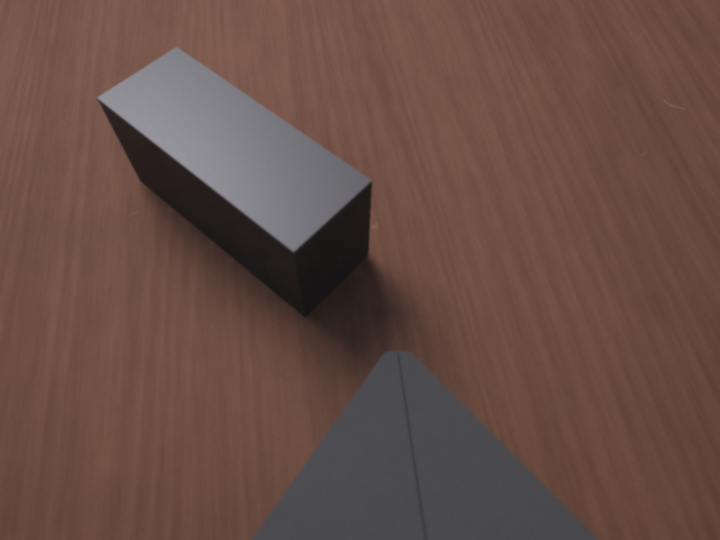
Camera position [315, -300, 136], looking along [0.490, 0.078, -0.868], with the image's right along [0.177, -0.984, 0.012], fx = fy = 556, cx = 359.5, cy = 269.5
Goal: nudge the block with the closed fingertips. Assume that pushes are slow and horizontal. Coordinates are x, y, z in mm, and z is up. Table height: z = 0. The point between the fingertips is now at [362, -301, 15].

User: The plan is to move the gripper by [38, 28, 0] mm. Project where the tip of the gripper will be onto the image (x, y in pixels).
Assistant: [313, 207]

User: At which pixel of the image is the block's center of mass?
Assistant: [240, 181]

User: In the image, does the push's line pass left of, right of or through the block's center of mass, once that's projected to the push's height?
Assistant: Right of it

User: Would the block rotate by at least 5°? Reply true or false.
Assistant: true

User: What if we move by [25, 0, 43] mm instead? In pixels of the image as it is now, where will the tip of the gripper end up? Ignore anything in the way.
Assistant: [432, 151]

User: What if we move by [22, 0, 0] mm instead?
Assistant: [410, 275]

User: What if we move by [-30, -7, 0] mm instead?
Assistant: [412, 501]
